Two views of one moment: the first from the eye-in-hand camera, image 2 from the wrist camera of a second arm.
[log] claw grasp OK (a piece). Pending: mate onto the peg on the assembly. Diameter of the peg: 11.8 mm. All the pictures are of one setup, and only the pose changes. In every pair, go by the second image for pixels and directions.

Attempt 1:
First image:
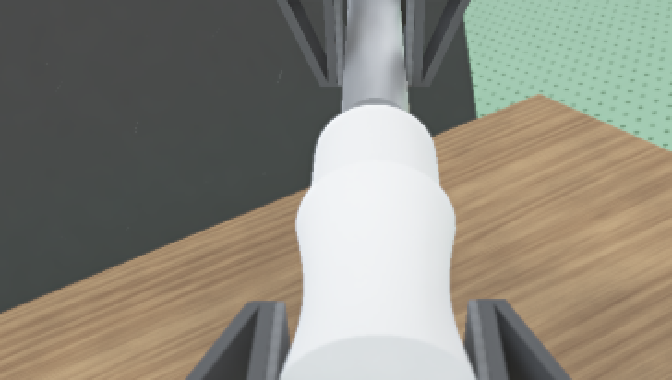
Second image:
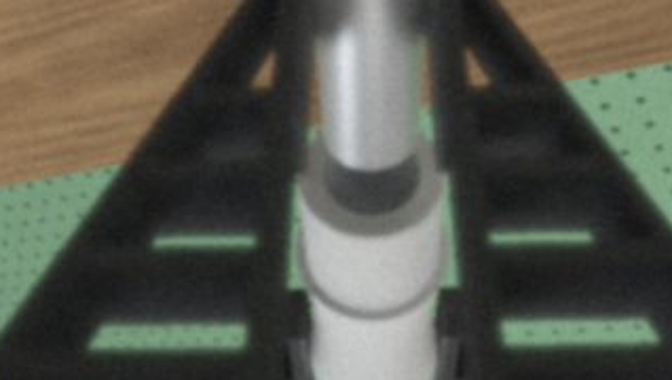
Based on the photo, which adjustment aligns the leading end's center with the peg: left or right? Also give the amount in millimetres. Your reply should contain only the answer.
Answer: 0 mm
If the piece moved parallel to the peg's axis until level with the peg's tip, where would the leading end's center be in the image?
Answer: (370, 128)
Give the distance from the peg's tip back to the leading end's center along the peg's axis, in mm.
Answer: 9 mm

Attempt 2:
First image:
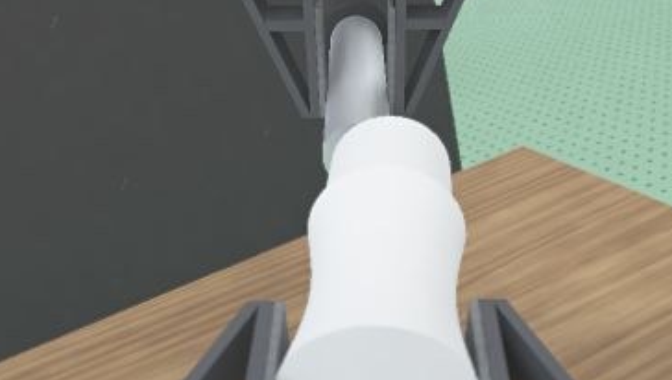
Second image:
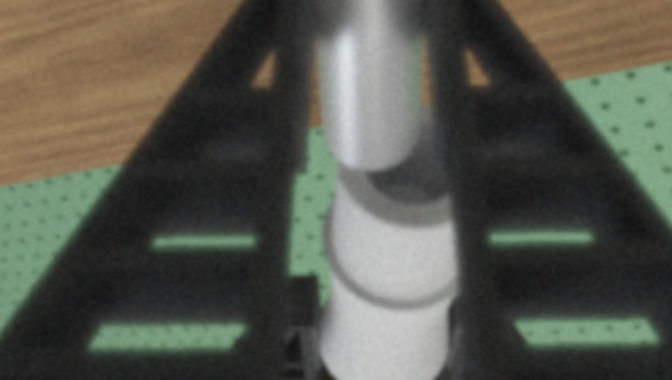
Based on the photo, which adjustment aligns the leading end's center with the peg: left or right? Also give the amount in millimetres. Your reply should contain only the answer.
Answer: Left, 5 mm
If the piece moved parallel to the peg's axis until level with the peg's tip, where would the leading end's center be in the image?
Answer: (413, 131)
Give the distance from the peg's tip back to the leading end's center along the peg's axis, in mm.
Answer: 6 mm

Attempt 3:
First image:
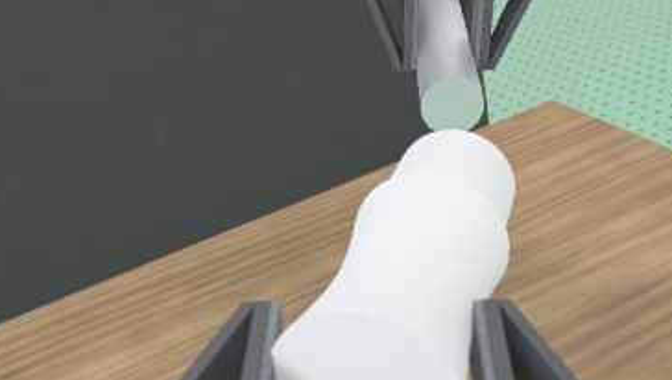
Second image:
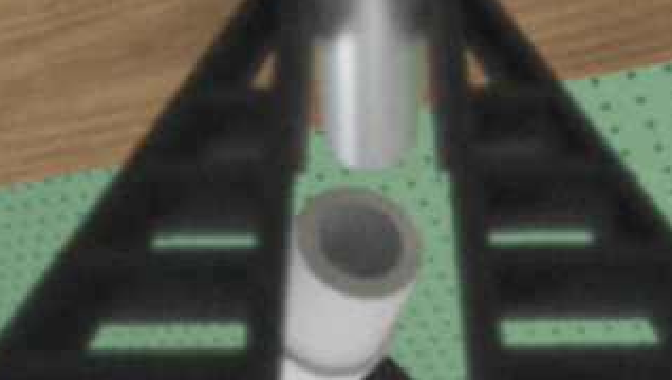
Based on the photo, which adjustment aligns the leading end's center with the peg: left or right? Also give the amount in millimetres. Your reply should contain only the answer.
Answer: Right, 2 mm
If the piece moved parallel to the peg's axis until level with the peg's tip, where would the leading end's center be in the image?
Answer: (357, 125)
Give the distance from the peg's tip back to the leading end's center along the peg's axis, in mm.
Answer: 27 mm
